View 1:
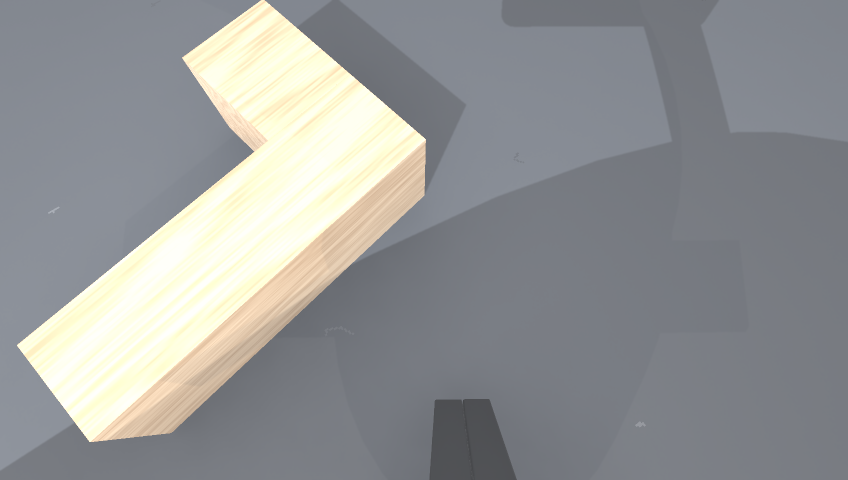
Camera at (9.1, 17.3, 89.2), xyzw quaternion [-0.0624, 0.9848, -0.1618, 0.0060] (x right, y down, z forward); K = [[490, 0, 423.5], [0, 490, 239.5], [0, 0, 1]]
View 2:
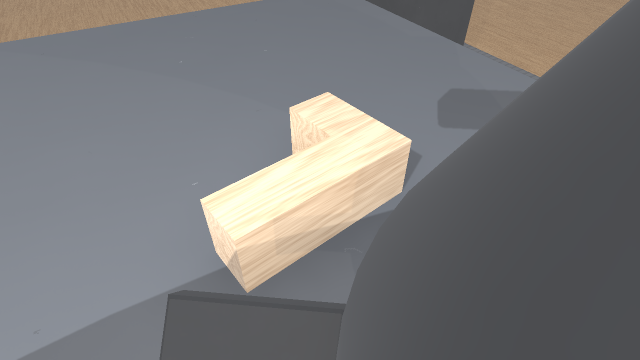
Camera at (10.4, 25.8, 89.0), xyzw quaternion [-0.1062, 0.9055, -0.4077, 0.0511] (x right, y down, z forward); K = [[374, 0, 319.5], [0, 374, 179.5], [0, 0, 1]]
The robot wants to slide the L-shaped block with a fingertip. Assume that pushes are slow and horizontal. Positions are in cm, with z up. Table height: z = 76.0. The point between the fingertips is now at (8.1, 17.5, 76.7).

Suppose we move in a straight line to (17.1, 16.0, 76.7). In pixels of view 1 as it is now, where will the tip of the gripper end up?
(111, 310)

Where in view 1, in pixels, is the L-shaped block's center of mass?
(266, 212)

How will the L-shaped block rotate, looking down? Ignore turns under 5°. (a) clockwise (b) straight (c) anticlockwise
a

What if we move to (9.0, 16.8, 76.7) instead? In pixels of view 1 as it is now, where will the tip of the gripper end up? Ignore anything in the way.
(427, 385)
